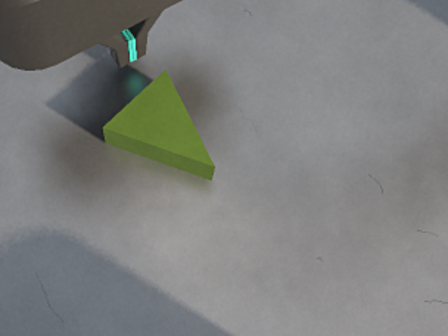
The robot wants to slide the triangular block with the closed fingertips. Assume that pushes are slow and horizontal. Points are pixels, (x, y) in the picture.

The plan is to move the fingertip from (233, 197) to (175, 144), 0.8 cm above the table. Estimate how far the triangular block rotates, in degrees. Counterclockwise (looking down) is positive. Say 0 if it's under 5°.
0
